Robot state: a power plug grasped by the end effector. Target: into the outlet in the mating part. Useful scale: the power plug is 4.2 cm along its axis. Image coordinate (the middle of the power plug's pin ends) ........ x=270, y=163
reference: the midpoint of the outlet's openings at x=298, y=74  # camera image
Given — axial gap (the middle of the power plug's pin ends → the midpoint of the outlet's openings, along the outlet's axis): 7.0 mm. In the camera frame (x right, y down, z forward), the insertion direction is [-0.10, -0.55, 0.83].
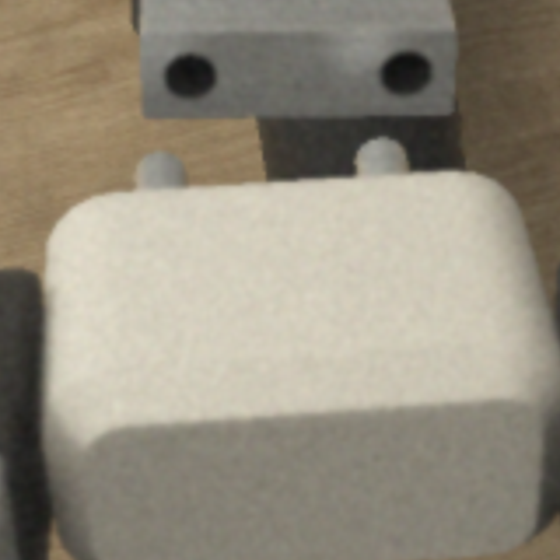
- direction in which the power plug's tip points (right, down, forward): [-0.14, -0.56, 0.82]
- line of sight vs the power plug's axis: 34 deg
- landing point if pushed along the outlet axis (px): x=268, y=120
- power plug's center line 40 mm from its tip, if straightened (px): x=287, y=470
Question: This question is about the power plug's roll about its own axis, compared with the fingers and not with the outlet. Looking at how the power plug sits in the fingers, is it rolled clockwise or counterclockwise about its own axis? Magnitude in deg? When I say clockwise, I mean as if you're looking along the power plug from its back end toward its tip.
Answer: 0 deg
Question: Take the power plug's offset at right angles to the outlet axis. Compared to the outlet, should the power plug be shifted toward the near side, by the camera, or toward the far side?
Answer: Toward the near side, 4.5 mm.
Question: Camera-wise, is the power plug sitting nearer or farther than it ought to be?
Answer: farther
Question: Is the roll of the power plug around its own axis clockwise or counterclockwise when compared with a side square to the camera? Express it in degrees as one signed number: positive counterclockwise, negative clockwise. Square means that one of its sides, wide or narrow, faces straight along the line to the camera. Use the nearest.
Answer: -5
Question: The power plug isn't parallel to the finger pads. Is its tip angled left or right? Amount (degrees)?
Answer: left, 4 deg
